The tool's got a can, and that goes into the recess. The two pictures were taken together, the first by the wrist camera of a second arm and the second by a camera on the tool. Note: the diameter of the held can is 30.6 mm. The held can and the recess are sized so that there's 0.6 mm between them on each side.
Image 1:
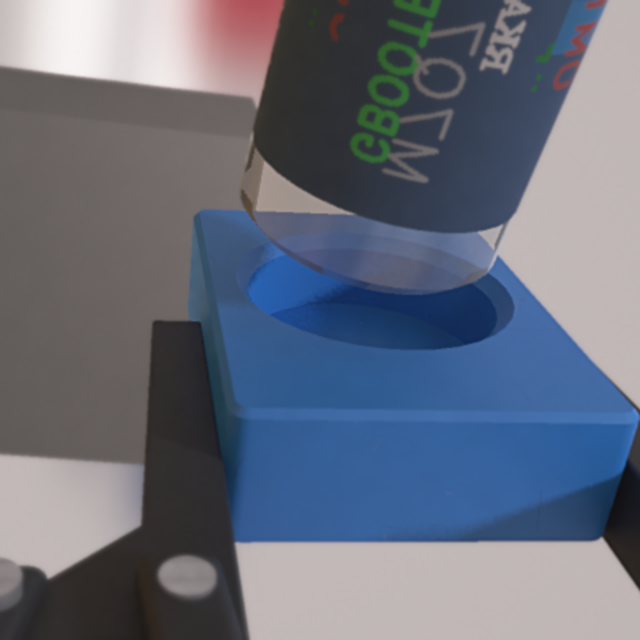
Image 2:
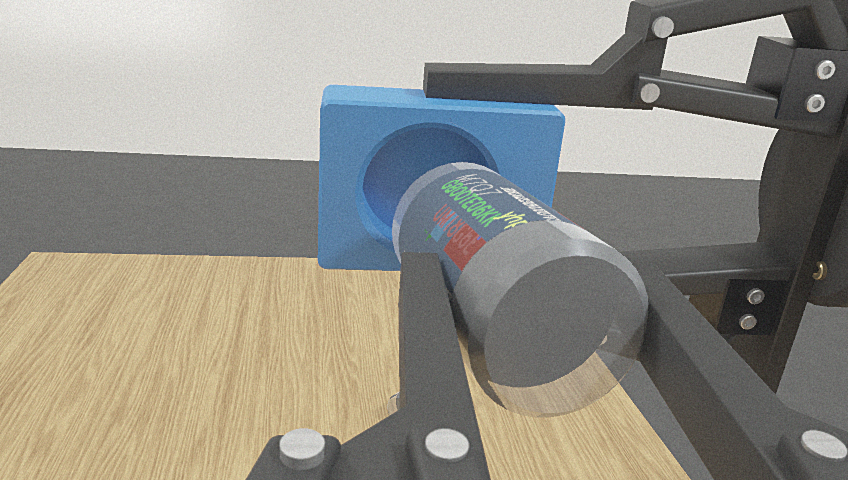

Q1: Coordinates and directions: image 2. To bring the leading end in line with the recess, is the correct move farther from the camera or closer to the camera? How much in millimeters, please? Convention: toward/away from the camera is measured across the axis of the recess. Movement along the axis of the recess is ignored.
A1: 5.6 mm closer
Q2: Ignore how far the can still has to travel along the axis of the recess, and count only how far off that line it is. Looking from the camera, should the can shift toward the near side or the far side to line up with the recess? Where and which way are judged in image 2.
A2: Near side
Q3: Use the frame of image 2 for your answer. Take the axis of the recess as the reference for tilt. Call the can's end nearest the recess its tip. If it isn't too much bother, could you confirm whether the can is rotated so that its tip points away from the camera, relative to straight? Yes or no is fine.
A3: Yes
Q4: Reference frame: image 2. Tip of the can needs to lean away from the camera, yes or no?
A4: No
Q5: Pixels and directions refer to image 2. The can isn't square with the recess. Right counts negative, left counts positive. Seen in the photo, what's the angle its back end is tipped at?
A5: -11°
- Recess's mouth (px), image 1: (373, 284)
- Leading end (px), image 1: (362, 229)
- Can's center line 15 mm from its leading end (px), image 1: (402, 111)
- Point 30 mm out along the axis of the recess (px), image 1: (410, 43)
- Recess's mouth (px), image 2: (428, 193)
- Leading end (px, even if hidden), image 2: (454, 225)
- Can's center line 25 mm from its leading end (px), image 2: (491, 261)
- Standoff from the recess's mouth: 9.5 mm
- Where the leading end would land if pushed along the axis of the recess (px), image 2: (449, 210)
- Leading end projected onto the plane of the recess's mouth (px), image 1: (351, 302)
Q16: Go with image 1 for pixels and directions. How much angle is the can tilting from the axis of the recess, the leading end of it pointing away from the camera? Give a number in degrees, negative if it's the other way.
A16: 7
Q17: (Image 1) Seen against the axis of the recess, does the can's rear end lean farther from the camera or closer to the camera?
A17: Closer
